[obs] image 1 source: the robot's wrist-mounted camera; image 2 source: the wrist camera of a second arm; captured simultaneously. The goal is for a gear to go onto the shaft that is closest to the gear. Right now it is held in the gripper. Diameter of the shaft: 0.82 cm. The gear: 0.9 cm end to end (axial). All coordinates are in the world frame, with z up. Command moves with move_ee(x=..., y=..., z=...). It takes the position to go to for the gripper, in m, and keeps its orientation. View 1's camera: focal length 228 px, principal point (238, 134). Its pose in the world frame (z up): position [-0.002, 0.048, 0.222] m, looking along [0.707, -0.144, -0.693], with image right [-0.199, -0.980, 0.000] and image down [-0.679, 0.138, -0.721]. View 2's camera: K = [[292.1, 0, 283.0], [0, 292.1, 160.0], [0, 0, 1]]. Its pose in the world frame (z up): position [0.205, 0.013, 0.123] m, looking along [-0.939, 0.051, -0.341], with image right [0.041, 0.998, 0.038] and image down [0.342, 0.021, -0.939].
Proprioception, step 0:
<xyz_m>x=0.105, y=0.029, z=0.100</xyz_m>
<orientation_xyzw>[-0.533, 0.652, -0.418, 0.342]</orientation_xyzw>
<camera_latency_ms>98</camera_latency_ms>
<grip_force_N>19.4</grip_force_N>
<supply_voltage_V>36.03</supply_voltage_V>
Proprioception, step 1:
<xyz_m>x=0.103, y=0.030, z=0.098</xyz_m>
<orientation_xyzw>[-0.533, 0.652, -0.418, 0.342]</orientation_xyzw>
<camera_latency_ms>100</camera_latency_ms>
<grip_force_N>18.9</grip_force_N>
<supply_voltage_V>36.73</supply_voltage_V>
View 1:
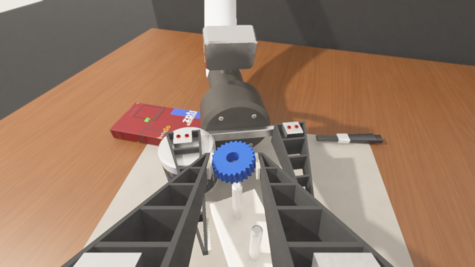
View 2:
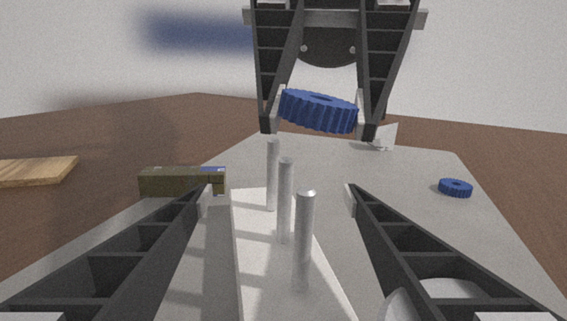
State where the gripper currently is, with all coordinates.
x=0.103, y=0.030, z=0.098
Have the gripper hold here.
move_ee(x=0.103, y=0.030, z=0.098)
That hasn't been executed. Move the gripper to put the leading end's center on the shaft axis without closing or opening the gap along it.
move_ee(x=0.105, y=0.028, z=0.098)
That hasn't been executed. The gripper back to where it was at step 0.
move_ee(x=0.105, y=0.029, z=0.100)
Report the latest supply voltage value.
36.73 V
